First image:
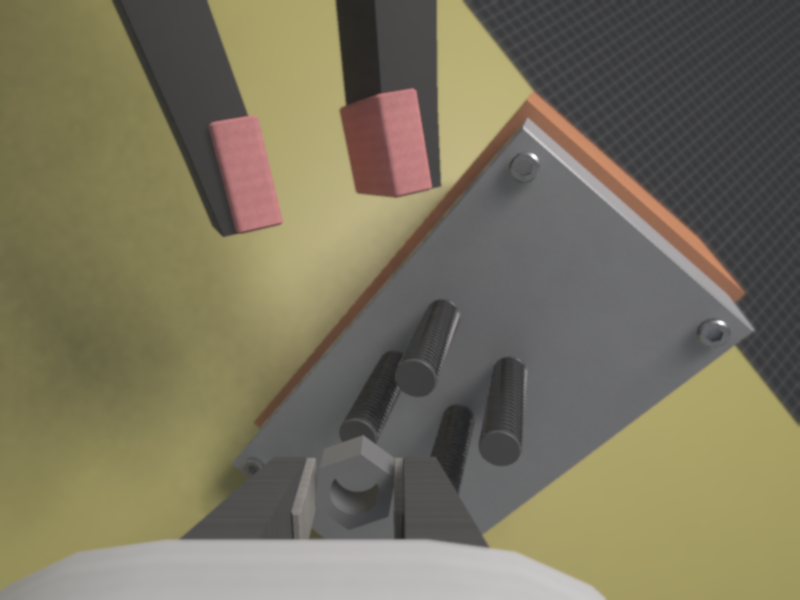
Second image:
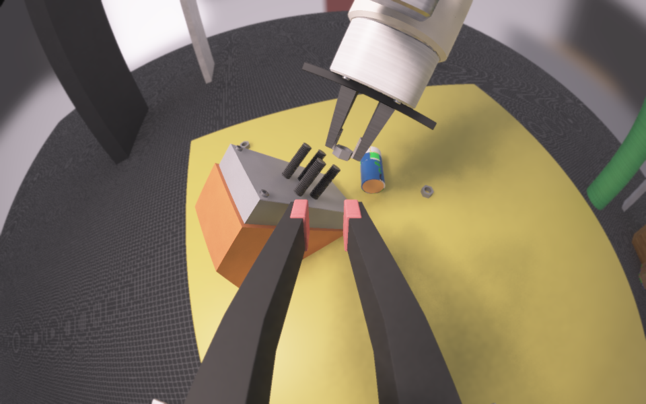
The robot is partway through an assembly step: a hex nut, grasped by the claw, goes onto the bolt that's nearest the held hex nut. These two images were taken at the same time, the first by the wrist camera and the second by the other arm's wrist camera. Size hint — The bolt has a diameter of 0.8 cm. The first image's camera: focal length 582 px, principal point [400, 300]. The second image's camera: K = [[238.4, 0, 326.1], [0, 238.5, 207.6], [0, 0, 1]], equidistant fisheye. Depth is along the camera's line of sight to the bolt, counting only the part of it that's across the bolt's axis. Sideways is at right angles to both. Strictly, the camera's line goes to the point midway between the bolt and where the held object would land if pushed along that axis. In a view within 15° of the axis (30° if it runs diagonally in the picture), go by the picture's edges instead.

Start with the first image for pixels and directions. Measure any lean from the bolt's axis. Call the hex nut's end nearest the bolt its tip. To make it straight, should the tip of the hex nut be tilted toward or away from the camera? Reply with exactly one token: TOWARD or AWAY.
TOWARD

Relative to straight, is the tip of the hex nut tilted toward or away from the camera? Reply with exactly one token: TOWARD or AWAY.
AWAY

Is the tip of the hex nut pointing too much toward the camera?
No

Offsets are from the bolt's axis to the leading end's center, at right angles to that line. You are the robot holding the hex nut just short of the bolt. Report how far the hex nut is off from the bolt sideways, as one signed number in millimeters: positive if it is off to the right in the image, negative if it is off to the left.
+3 mm

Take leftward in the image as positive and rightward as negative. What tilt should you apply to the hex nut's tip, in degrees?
-10°

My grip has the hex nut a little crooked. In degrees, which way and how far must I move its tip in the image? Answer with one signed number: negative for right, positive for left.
-10°
